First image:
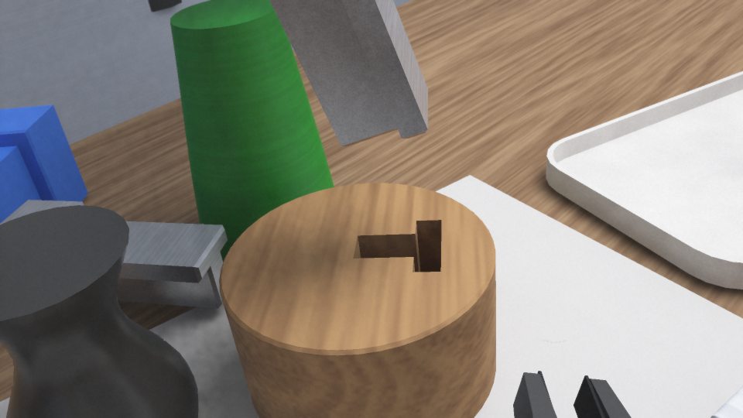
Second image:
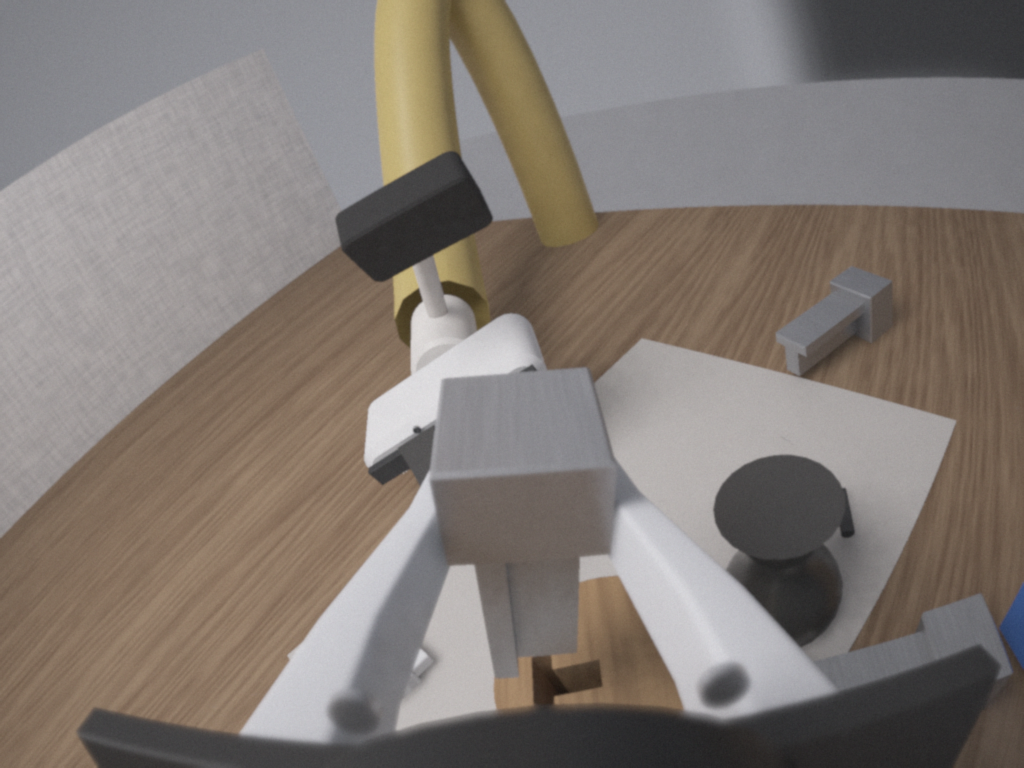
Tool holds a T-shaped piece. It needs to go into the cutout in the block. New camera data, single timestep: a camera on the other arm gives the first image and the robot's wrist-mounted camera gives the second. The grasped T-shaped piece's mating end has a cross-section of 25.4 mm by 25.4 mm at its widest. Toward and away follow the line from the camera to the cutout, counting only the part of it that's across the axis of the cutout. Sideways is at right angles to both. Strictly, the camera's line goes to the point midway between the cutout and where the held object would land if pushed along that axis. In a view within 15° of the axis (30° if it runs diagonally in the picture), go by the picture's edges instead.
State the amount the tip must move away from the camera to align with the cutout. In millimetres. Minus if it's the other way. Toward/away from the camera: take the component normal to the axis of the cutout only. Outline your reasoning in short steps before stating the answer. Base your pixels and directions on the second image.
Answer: The second image: tip at (535, 643), cutout at (566, 680)
The first image: tip at (386, 126), cutout at (398, 245)
Let g be the gap along the axis, d the offset away from the second image's camera, and s the offset to the right in the second image
s ≈ -1.6 mm
In the second image it looks 15.4 mm out along the axis: 0.5 g + 0.87 d + 0.01 s = 15.4
In the first image it looks 33.3 mm out along the axis: 0.81 g - 0.56 d - 0.19 s = 33.3
Solving: g = 37.9 mm, d = -4.1 mm
So: 4.1

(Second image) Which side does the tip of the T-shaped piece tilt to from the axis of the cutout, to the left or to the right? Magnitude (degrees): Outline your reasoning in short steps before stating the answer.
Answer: Tip at (535, 643)
50 mm back along its center line: (527, 540)
If it were straight, that would be at (472, 552)
The difference has a component of 52.0 px to the right
At about 3.92 px/mm, that's 52.0 / 3.92 = 13.3 mm
Its upper end leans asin(13.3 / 50) = 15° that way, so its tip points to the left
So: left, 15°

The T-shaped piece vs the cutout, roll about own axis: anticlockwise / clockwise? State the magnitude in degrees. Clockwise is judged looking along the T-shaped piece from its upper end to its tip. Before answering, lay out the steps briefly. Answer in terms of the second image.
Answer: Across its tip, its midline runs from (498, 646) to (571, 640)
Matched to the cutout, that would run from (498, 645) to (571, 641)
So it's rolled about 1° anticlockwise
So: anticlockwise, 1°
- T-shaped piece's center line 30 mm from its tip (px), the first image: (343, 28)
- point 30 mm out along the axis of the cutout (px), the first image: (389, 159)
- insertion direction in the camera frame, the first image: [0.10, 0.84, 0.54]
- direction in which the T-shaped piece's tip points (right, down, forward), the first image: [0.38, 0.78, 0.50]
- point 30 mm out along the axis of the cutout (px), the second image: (541, 643)
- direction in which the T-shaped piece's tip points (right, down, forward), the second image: [0.07, 0.84, 0.54]
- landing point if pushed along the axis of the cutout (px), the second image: (568, 690)
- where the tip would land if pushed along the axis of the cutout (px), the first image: (397, 237)
